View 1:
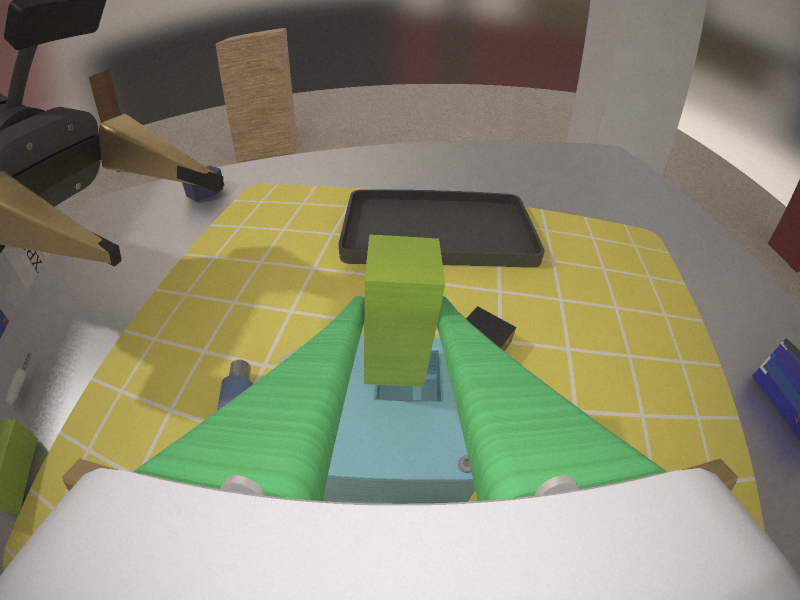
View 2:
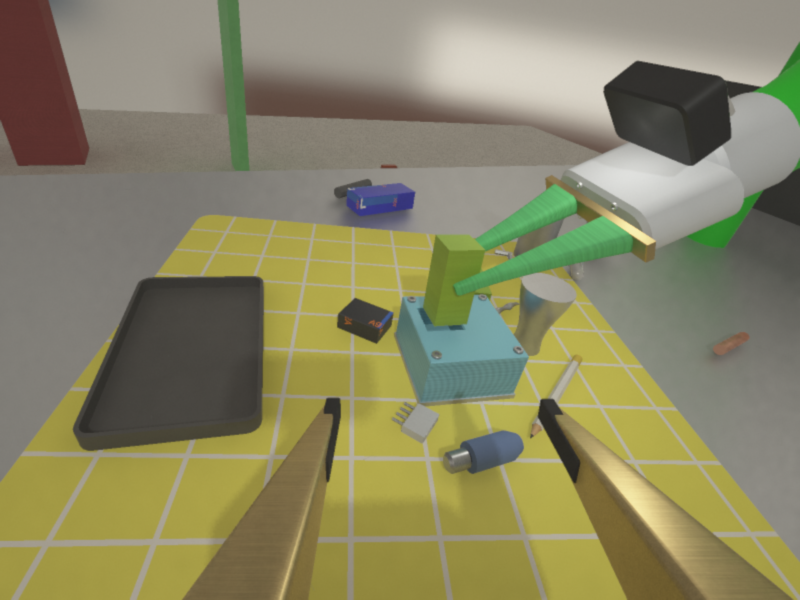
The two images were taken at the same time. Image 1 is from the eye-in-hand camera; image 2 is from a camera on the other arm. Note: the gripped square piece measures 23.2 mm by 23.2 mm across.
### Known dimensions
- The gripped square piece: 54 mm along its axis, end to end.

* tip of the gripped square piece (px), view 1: (394, 361)
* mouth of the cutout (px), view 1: (409, 372)
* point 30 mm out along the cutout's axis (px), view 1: (411, 325)
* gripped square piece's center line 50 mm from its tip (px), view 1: (403, 266)
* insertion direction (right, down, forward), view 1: [-0.01, 0.72, 0.70]
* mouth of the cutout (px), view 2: (440, 317)
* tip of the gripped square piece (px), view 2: (444, 315)
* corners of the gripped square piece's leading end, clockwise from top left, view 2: (422, 307), (453, 305), (467, 324), (434, 326)
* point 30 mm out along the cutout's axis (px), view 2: (449, 281)
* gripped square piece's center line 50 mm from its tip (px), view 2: (458, 247)
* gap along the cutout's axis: 6.9 mm
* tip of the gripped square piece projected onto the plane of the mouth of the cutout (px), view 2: (442, 323)
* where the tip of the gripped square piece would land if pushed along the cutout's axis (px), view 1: (394, 371)
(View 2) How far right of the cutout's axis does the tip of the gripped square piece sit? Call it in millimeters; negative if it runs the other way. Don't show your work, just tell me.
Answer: 2.4
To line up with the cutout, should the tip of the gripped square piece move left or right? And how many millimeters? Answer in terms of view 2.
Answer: left, 2.4 mm
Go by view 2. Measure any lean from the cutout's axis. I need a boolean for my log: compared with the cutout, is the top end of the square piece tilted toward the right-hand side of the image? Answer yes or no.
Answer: no
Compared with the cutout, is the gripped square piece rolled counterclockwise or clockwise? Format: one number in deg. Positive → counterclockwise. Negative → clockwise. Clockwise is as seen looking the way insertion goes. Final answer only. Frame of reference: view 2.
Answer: 1.6
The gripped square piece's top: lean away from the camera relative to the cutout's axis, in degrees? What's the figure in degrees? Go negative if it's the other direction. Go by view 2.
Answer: 3.3
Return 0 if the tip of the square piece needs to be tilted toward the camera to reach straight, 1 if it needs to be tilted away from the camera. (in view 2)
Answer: 1
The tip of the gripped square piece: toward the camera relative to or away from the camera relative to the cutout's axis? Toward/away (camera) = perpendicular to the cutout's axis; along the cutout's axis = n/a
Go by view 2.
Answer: toward
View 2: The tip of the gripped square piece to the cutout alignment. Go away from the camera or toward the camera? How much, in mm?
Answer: away, 5.9 mm
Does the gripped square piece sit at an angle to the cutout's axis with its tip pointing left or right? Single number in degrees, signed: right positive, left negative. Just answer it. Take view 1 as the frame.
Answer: -3.8
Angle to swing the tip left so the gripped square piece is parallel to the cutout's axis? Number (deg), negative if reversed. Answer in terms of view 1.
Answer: -3.8
